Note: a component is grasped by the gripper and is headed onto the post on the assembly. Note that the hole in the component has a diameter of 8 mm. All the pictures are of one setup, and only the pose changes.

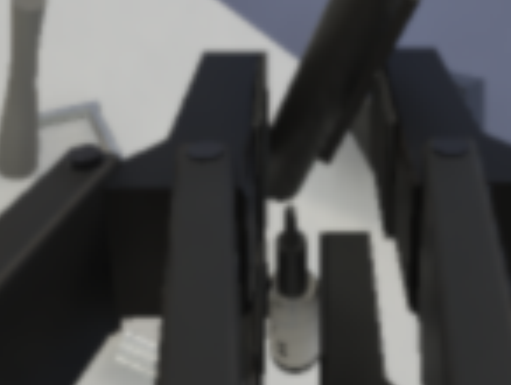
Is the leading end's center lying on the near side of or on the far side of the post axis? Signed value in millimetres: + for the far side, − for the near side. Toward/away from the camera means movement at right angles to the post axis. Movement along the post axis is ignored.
-3
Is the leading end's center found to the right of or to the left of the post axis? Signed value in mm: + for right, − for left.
-3
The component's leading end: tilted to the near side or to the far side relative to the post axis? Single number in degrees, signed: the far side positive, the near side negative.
1.3
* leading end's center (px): (274,181)
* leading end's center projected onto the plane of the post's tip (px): (276,219)
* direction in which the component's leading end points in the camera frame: [-0.32, 0.67, 0.67]
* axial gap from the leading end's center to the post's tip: 11 mm

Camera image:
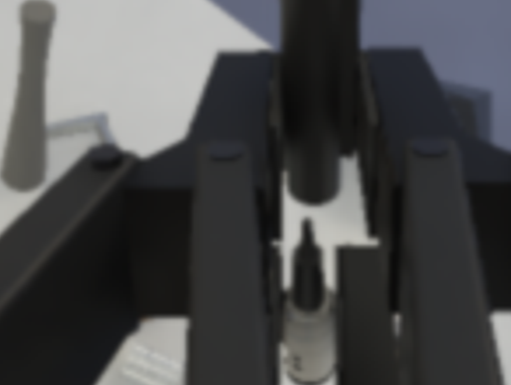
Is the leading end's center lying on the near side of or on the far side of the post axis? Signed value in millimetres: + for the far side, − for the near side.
-1
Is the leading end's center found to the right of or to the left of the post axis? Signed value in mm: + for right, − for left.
1
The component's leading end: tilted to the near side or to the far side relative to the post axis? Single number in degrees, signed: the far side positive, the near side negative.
0.0
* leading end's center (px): (313,186)
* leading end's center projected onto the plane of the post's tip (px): (313,224)
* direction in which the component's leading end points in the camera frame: [0.02, 0.72, 0.69]
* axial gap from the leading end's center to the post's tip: 11 mm

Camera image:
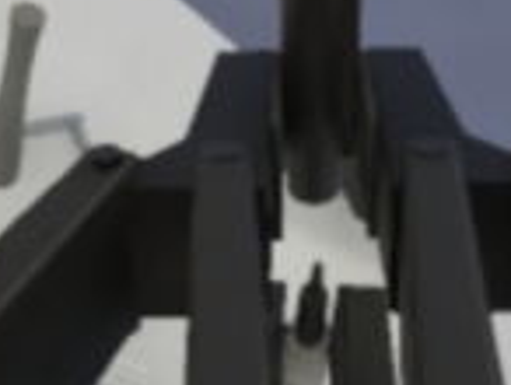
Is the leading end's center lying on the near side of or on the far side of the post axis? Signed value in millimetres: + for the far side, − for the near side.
0
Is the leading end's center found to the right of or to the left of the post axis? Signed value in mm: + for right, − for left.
-3
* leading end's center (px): (313,185)
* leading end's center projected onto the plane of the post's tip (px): (303,265)
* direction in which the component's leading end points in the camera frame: [0.02, 0.71, 0.70]
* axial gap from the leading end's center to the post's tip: 25 mm
